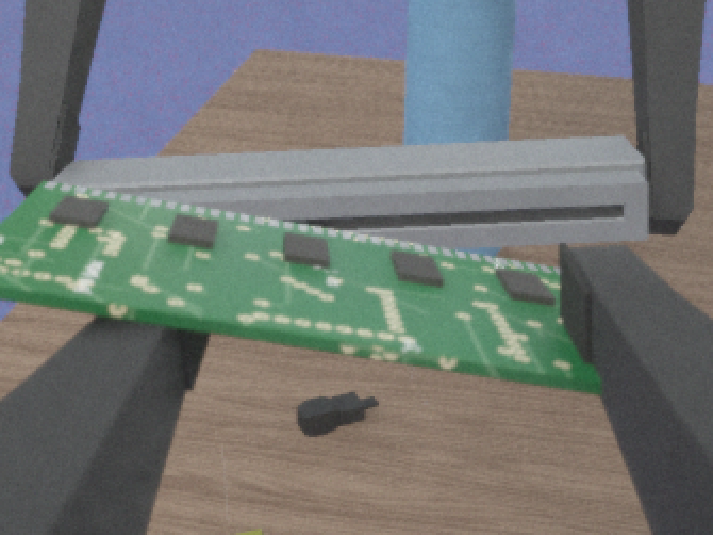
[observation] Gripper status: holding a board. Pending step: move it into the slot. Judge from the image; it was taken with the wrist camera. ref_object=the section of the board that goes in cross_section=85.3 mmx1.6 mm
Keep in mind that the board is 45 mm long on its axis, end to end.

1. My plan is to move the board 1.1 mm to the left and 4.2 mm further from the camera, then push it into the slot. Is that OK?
Not yet. Swing the board's rear end 4.1 deg to the left and 4.7 deg further from the camera, pivoting on its leading end. Roll it 13.7 deg anticlockwise, as seen from its rear end. Then make that move, and slide it straight in.
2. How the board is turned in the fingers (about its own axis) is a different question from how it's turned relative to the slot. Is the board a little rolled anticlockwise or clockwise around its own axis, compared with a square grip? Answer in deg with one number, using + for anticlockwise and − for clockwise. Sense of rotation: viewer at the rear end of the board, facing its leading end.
-13.5
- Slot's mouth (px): (346, 224)
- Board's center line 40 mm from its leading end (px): (379, 336)
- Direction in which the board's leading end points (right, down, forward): [-0.08, -0.08, 0.99]
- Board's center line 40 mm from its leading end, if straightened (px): (350, 366)
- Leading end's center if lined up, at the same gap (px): (344, 267)
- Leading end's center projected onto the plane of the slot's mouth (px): (355, 199)
